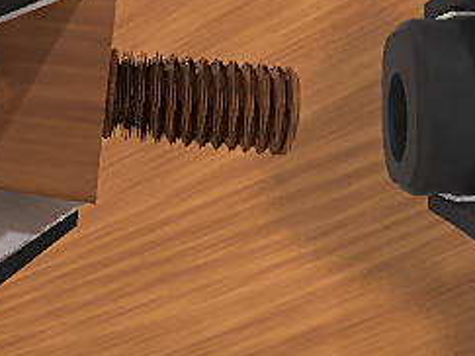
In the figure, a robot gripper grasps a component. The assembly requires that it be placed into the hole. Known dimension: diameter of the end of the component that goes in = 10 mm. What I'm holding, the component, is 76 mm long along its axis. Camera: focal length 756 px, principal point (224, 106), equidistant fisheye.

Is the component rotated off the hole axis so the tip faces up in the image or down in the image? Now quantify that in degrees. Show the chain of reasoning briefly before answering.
Tip at (289, 111)
20 mm back along its center line: (104, 92)
If it were straight, that would be at (106, 115)
The difference has a component of 22.1 px up in the image
At about 9.31 px/mm, that's 22.1 / 9.31 = 2.4 mm
Its tail end leans asin(2.4 / 20) = 7° that way, so its tip points down in the image
Answer: down, 7°
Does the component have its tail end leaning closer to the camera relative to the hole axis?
yes
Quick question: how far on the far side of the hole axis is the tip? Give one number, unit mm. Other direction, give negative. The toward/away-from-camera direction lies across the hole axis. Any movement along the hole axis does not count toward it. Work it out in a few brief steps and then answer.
Tip at (289, 111), hole at (396, 117)
Gap along the axis ≈ 13.9 mm
Pushed straight in, it lands at (413, 109)
Its miss has a component of 16.4 px closer to the camera
Scale that way ≈ 1.94 px/mm
Offset = 16.4 / 1.94 = 8.5 mm
Answer: -8.5
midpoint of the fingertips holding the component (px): (34, 68)
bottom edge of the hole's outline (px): (397, 162)
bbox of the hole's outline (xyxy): [387, 72, 407, 162]
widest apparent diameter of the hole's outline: 90 px
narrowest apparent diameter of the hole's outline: 19 px
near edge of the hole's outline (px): (407, 117)
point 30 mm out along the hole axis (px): (149, 122)
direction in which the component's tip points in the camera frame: [0.98, 0.10, 0.16]
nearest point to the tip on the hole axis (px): (283, 120)
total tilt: 12°
